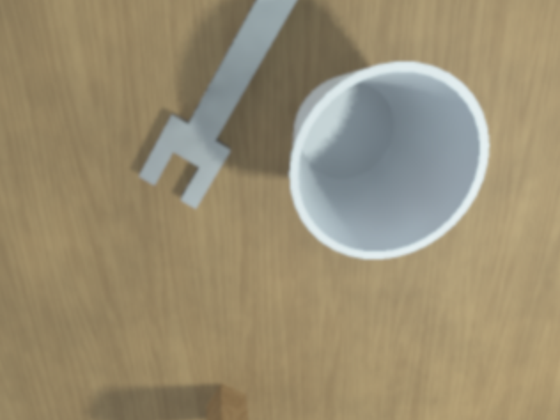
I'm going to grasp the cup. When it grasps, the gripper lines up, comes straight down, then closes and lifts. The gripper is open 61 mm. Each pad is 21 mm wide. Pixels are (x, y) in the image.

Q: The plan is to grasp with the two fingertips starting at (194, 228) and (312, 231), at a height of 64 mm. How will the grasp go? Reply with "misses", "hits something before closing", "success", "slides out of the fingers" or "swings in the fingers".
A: hits something before closing
